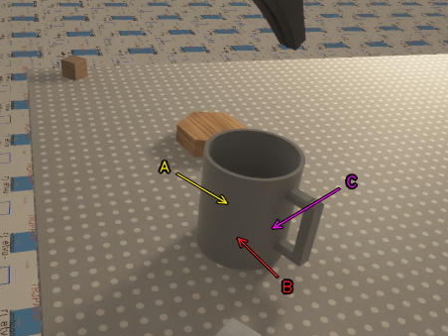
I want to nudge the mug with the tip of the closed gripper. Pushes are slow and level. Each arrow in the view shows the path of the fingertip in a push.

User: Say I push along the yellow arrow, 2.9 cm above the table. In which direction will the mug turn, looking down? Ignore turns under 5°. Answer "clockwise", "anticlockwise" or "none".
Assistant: none

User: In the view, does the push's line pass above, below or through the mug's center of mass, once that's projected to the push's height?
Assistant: Through it

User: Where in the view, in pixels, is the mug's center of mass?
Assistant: (251, 208)

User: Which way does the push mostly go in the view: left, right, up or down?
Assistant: right

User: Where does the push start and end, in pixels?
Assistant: From (177, 173) to (226, 203)
